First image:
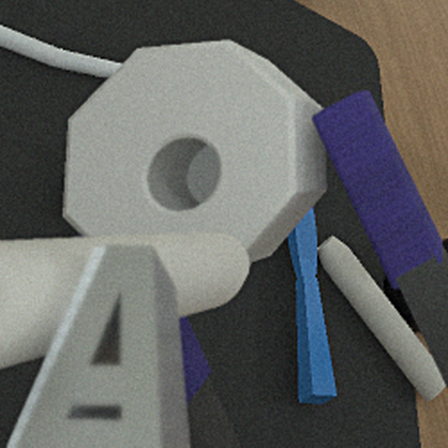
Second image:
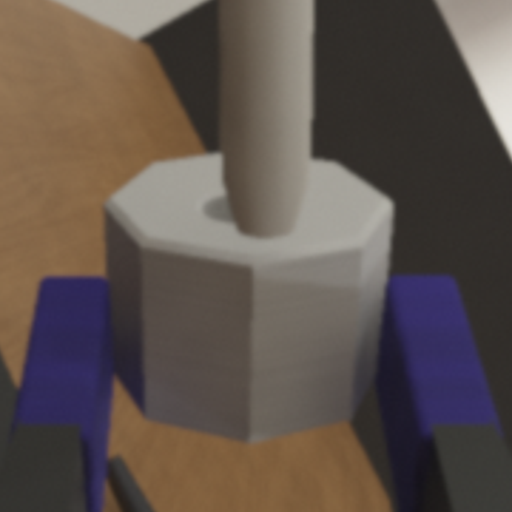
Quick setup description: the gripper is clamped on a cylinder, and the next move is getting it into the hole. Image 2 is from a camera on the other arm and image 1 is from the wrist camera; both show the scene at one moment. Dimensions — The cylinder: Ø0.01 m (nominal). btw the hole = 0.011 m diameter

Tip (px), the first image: [226, 266]
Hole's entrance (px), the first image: [182, 173]
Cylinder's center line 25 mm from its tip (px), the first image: [151, 278]
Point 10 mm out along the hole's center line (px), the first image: [157, 173]
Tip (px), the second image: [265, 228]
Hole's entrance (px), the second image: [243, 205]
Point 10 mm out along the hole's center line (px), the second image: [245, 130]
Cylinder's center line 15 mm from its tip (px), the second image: [265, 99]
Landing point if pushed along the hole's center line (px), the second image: [264, 257]
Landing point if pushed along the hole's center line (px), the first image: [233, 264]
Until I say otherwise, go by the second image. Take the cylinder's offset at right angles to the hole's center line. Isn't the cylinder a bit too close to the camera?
Yes
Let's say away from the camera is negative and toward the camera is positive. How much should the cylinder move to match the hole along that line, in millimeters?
-16 mm
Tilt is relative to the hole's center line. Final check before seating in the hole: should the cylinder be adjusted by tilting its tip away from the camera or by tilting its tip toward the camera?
It should be adjusted by tilting its tip 3.3° away from the camera.
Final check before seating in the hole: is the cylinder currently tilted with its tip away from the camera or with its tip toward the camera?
It is tilted with its tip 3.3° toward the camera.
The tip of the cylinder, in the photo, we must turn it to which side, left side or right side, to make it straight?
left
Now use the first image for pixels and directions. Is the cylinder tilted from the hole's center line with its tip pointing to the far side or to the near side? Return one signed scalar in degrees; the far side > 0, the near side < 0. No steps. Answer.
-2.5
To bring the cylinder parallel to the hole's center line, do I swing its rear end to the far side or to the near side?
Near side
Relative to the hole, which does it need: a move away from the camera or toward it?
away
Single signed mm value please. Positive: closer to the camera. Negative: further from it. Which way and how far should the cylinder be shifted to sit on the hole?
-7
